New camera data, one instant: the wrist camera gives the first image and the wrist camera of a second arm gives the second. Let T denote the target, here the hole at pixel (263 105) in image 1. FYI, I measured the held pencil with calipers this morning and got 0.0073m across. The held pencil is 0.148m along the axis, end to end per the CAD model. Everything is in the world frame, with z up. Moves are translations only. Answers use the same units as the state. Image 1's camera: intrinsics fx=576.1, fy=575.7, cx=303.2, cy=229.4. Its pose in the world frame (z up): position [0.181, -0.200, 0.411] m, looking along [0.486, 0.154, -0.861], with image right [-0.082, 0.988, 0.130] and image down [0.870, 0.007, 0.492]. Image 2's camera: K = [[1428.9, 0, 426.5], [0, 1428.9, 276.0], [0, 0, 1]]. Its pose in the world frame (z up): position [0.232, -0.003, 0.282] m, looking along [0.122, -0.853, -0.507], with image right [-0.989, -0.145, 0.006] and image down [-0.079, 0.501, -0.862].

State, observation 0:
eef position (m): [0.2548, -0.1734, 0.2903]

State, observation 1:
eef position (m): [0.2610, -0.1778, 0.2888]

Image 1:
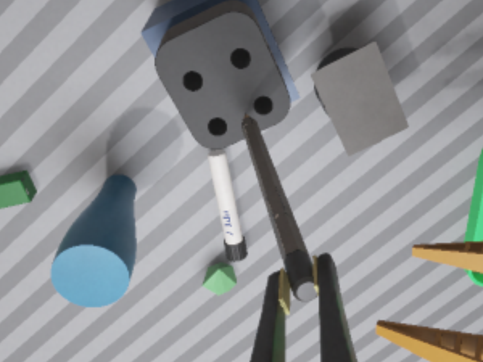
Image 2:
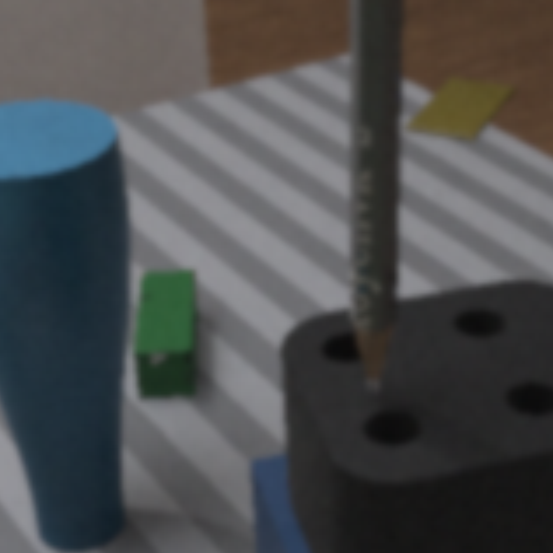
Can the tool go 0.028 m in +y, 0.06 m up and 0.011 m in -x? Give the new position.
[0.2500, -0.1498, 0.3488]
